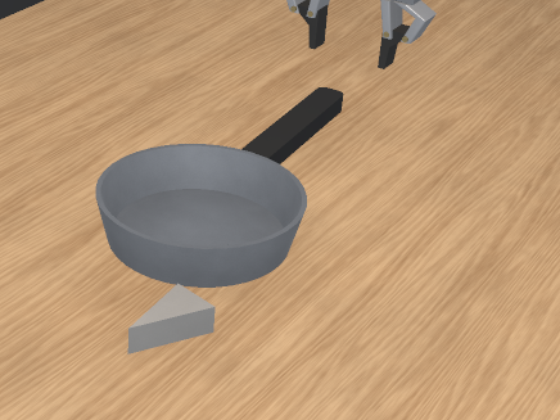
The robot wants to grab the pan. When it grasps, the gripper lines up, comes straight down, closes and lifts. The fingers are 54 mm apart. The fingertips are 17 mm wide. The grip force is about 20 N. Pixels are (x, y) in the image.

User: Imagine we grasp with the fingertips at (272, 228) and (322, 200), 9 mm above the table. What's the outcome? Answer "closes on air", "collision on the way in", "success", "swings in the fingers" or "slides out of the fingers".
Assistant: swings in the fingers
